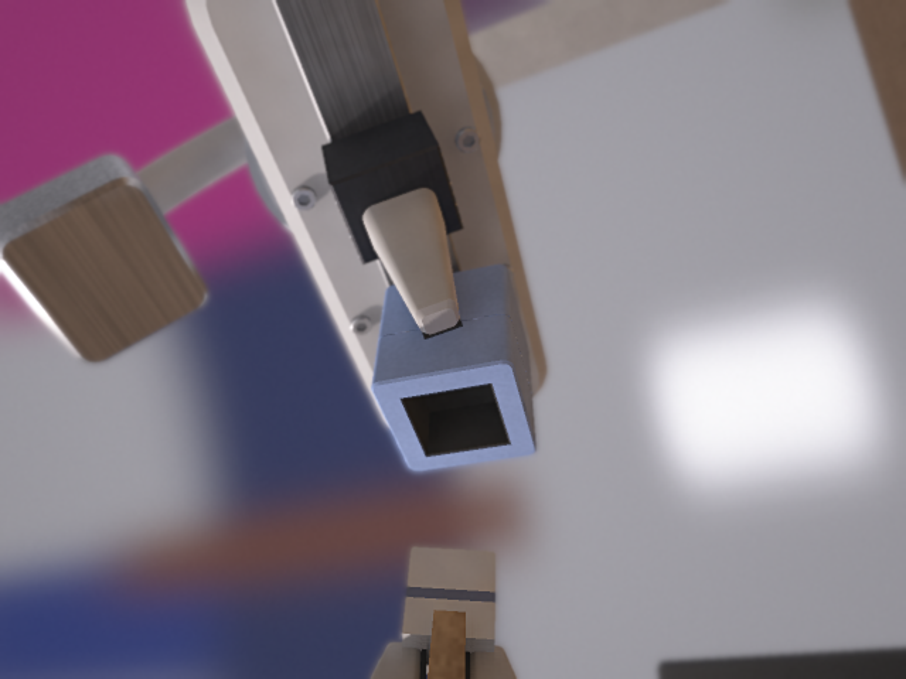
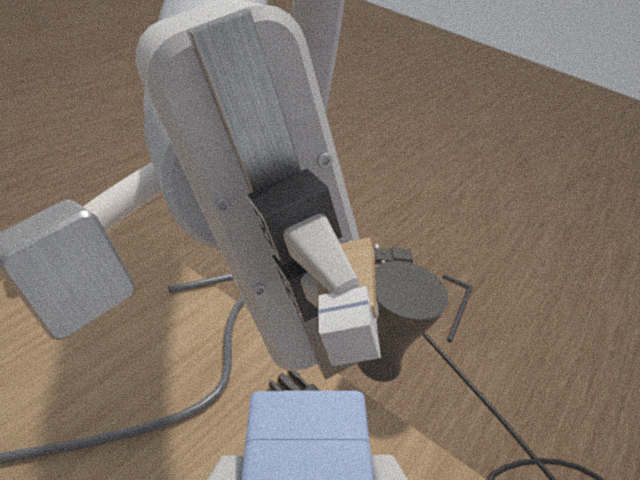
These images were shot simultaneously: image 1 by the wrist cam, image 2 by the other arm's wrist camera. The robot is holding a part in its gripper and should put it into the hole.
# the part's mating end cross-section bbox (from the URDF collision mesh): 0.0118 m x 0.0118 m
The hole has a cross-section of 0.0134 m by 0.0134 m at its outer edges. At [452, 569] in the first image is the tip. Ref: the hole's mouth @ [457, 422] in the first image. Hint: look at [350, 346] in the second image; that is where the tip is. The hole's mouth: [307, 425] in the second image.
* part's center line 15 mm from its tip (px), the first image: [446, 675]
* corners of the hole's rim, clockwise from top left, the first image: [402, 399], [490, 384], [509, 443], [427, 455]
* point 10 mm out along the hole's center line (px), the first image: [455, 474]
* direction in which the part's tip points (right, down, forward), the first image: [0.06, -0.68, 0.73]
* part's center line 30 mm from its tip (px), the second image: [344, 264]
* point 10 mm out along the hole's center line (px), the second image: [307, 386]
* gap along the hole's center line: 19.0 mm
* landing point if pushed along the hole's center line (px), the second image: [357, 416]
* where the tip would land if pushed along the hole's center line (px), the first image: [455, 464]
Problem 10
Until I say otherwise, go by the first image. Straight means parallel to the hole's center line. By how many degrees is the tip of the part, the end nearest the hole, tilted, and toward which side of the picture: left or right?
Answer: 2° to the right
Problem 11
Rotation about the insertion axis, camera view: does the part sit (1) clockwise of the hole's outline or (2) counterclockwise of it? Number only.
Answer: 1
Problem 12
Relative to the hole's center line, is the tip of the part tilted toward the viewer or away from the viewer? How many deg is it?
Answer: toward, 1°
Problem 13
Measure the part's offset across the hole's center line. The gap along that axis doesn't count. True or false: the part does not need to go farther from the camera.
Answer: True
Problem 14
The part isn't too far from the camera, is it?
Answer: Yes, it is.
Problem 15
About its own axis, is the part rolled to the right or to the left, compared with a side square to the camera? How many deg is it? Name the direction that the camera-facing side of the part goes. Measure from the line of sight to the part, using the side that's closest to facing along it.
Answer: left, 1°
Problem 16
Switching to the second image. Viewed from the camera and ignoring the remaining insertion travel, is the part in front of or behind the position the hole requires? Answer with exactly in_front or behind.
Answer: in_front
